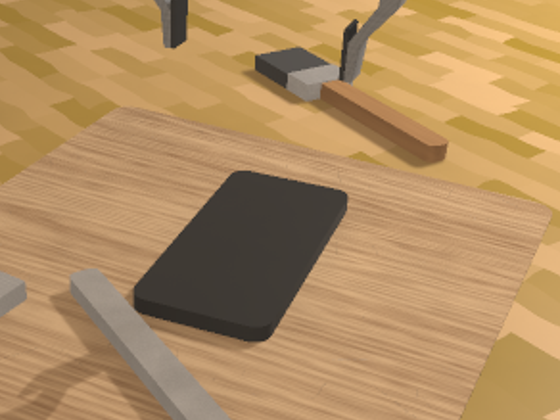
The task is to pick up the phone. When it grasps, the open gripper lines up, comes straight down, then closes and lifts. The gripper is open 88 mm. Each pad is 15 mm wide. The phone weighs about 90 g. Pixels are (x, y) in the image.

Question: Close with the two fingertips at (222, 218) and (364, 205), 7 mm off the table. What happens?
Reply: A finger hits the phone on the way in.
